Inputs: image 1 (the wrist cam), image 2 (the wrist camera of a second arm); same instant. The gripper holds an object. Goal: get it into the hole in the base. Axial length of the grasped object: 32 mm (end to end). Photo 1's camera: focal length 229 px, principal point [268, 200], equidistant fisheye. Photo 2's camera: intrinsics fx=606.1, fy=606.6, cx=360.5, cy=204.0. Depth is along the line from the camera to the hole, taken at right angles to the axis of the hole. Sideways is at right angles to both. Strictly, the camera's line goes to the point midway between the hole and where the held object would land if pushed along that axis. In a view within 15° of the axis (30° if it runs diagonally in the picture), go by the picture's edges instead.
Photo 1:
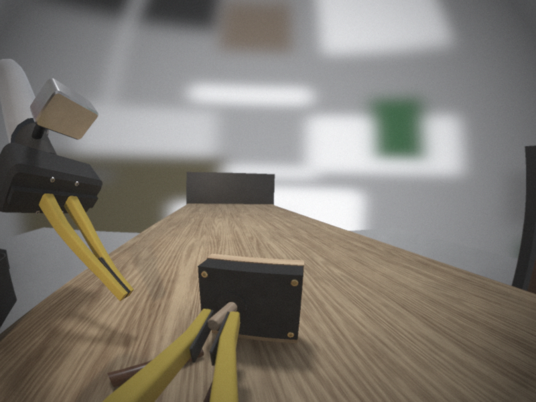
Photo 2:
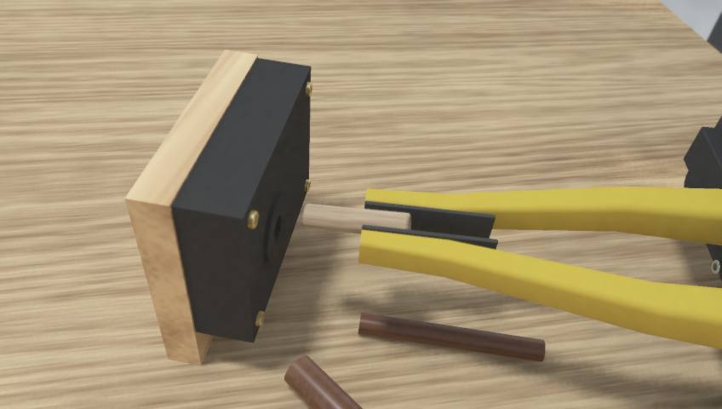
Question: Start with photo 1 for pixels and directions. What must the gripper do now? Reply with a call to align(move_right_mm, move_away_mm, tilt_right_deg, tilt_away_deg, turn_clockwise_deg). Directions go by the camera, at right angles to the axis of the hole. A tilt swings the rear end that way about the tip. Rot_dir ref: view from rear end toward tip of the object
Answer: align(-1.1, 5.2, 7, 7, 0)
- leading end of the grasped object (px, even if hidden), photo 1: [232, 306]
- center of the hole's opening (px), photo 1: [230, 306]
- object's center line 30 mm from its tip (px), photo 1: [214, 323]
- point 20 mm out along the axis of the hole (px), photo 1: [222, 320]
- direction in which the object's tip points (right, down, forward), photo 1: [0.19, 0.10, 0.98]
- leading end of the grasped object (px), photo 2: [305, 215]
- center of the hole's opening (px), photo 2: [277, 228]
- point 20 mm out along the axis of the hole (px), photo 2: [341, 239]
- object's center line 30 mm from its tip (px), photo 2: [401, 225]
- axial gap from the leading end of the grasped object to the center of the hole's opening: 7.9 mm
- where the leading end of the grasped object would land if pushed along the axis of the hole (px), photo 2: [280, 211]
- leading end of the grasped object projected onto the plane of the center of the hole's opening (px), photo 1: [235, 301]
